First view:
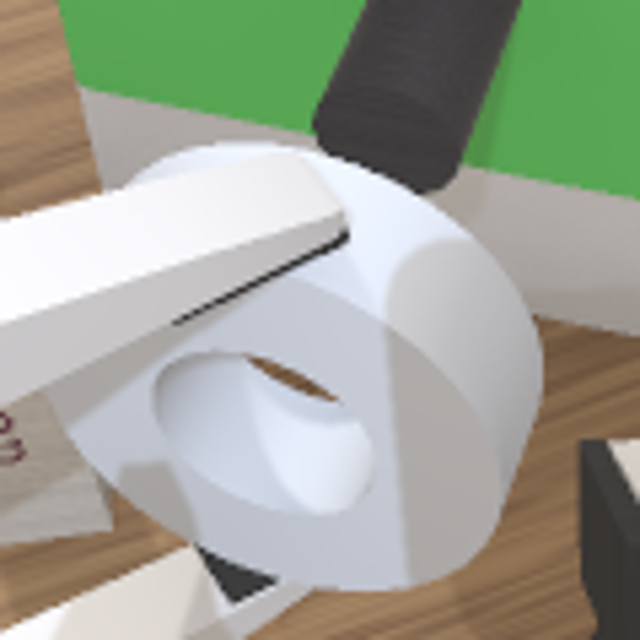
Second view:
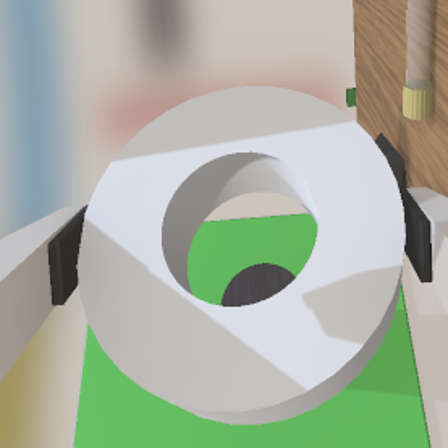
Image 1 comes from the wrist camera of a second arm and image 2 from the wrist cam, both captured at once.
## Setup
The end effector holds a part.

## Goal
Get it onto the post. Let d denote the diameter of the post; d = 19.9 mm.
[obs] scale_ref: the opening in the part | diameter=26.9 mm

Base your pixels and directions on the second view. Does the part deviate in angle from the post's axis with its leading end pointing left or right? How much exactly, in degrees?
Right, 6°
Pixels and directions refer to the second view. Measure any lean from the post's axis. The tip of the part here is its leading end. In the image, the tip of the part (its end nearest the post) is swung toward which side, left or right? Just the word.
right
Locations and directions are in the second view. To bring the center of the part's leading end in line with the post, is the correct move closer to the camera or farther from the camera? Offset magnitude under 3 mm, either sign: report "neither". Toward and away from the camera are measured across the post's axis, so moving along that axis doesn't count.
neither
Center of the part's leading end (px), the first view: [316, 325]
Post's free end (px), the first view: [385, 142]
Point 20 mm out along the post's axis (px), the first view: [336, 260]
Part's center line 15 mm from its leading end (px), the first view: [270, 418]
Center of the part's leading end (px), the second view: [256, 257]
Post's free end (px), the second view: [263, 306]
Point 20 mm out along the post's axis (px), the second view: [259, 278]
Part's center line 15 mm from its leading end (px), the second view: [242, 229]
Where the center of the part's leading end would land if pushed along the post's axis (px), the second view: [263, 302]
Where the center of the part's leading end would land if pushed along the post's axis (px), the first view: [392, 143]
